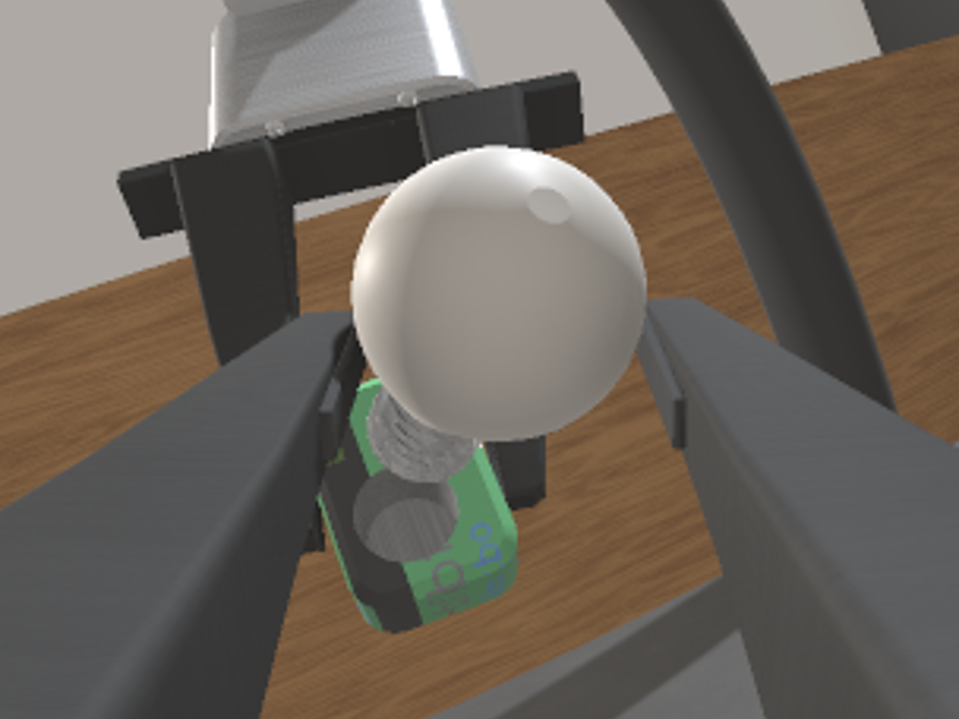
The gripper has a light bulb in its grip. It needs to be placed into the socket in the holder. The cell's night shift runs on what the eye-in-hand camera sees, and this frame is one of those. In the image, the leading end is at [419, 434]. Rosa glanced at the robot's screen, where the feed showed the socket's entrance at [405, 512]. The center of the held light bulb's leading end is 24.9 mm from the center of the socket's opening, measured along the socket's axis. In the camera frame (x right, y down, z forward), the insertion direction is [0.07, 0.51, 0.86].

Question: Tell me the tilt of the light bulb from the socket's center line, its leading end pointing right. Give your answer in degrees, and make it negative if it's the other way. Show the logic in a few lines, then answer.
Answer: Leading end at [419, 434]
50 mm back along its center line: [531, 236]
If it were straight, that would be at [382, 248]
The difference has a component of 149.8 px right
At about 8.91 px/mm, that's 149.8 / 8.91 = 16.8 mm
Its rear end leans asin(16.8 / 50) = 20° that way, so its leading end points left
So: -20
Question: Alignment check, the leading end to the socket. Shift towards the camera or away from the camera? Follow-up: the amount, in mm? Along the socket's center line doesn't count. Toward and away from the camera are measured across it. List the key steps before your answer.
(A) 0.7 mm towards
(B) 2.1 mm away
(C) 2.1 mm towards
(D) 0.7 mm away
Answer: Leading end at [419, 434], socket at [405, 512]
Gap along the axis ≈ 24.9 mm
Pushed straight in, it lands at [431, 494]
Its miss has a component of 11.4 px away from the camera
Scale that way ≈ 5.49 px/mm
Offset = 11.4 / 5.49 = 2.1 mm
So: C
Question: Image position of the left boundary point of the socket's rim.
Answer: [354, 524]
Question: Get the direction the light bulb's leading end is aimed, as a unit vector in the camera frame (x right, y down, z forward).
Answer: [-0.27, 0.54, 0.80]
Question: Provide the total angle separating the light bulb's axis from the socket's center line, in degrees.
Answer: 20
